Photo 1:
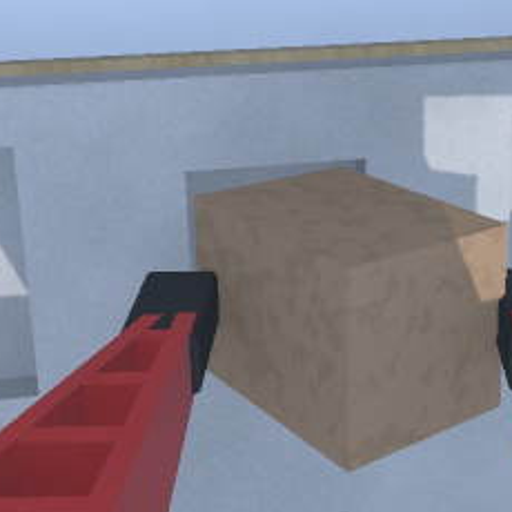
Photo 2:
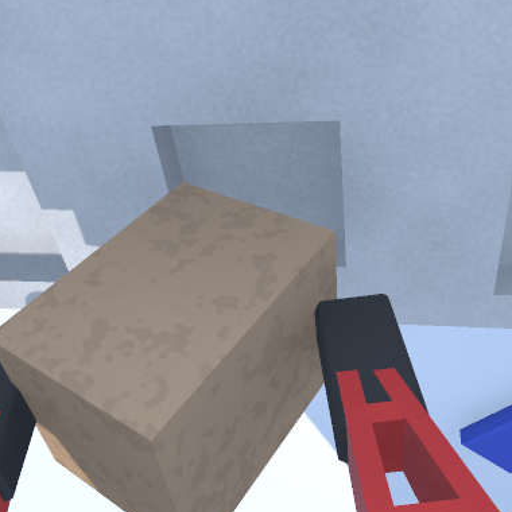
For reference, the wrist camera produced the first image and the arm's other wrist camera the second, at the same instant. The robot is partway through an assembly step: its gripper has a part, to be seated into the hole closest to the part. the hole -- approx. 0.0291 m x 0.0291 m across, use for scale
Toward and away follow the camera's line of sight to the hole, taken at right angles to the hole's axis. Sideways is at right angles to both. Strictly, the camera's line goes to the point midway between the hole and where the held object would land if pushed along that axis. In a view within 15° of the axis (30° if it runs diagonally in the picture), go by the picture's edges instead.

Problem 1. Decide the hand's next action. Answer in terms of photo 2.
Swing the part's rear end 24 degrees right and 7 degrees towards the camera, pivoting on its leading end. Shift the part 4 mm left and 2 mm towards the camera. Then push it straight in.
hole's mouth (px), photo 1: [280, 251]
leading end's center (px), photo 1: [273, 262]
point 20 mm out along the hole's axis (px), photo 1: [301, 296]
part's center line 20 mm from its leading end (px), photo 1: [356, 305]
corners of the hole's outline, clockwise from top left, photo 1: [184, 171], [366, 158], [368, 324], [195, 344]
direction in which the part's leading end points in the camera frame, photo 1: [-0.62, -0.20, 0.76]
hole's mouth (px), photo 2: [254, 200]
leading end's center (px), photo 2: [262, 273]
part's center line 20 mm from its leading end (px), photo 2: [176, 365]
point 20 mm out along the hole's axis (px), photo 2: [230, 286]
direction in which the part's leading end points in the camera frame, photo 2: [0.57, -0.55, 0.61]
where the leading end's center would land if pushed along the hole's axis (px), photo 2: [275, 216]
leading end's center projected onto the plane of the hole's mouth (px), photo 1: [260, 234]
